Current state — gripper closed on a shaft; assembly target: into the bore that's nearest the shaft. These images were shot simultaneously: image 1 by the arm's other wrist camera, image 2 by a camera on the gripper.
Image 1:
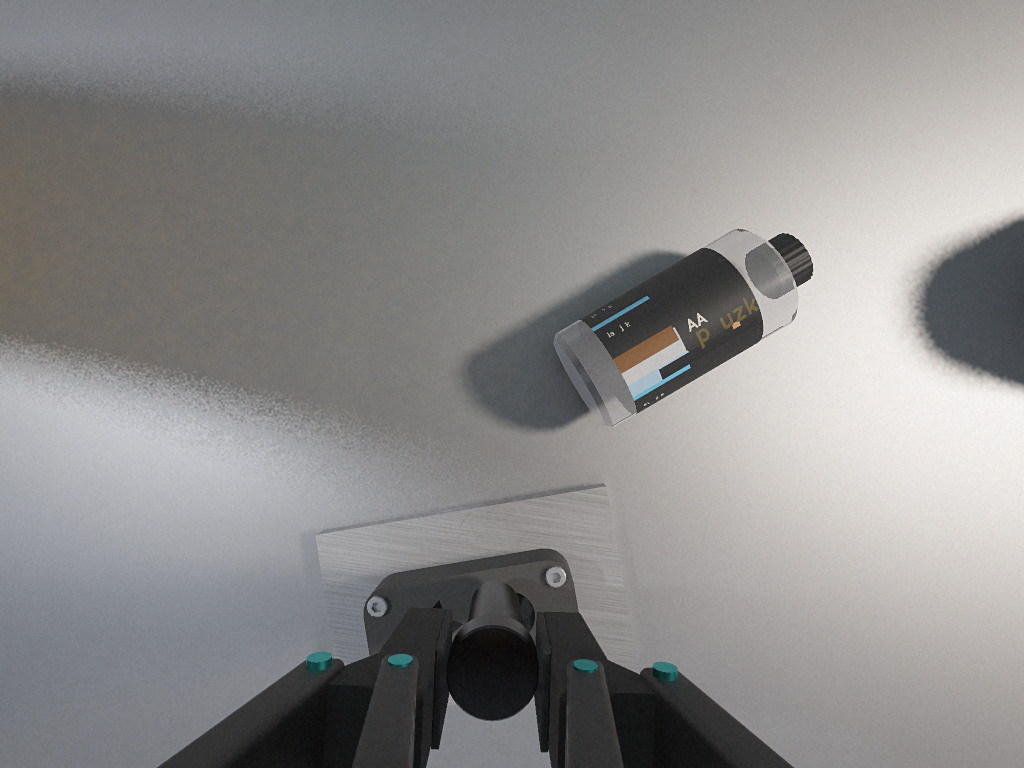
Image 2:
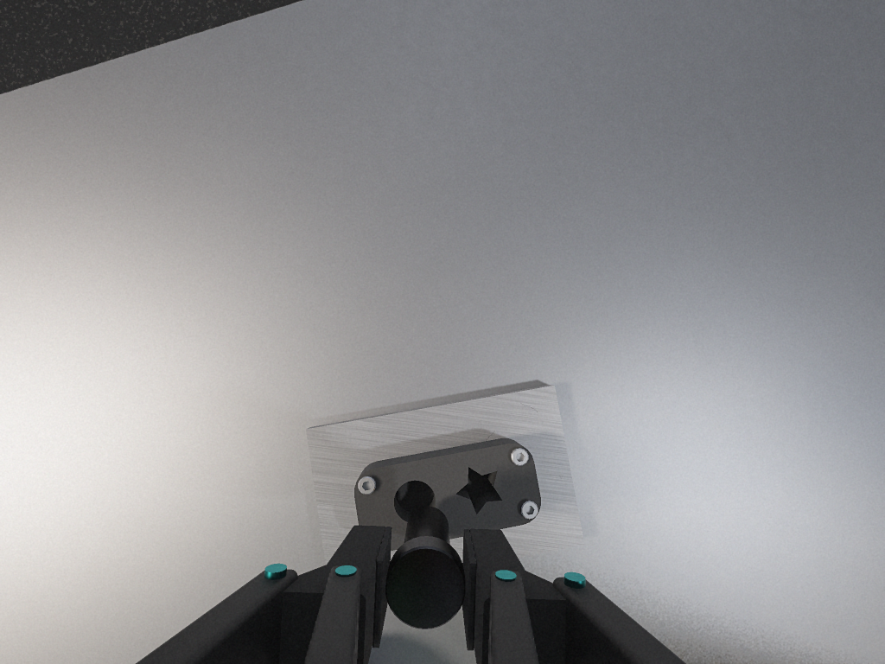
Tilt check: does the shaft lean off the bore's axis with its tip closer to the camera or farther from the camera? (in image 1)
Farther

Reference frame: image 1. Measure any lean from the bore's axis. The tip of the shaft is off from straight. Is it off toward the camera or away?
away

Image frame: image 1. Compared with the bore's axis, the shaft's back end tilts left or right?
Right

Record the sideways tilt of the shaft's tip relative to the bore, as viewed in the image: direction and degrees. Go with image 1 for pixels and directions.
Left, 2°

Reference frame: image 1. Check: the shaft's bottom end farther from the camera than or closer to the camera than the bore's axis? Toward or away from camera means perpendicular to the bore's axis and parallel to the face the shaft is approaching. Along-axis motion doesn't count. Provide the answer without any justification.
Closer

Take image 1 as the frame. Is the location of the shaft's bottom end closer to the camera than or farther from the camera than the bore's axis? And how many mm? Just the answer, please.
Closer, 6 mm
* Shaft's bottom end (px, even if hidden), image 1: x=495, y=604
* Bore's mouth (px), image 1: x=510, y=616
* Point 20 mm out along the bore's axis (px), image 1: x=509, y=643
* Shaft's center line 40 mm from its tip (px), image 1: x=493, y=661
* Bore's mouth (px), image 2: x=414, y=501
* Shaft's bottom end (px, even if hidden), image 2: x=427, y=526
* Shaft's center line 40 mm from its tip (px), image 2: x=425, y=577
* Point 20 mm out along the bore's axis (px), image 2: x=414, y=517
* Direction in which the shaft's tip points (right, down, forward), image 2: [-0.02, 0.06, 1.00]
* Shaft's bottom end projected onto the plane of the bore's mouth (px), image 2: x=427, y=519
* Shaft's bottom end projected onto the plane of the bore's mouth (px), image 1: x=496, y=595

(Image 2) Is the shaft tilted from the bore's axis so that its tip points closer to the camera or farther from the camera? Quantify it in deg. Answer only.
Closer, 1 deg

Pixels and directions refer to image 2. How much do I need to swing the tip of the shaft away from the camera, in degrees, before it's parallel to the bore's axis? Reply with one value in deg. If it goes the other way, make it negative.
1
